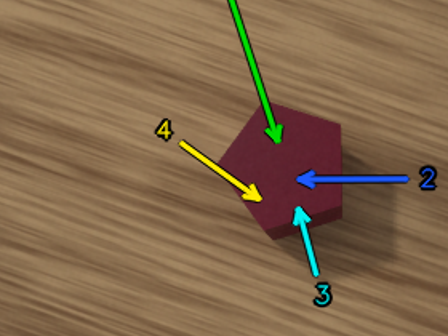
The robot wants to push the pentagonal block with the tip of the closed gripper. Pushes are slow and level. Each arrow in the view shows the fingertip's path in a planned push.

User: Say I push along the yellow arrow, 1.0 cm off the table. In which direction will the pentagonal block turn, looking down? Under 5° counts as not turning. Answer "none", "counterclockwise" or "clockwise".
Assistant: counterclockwise
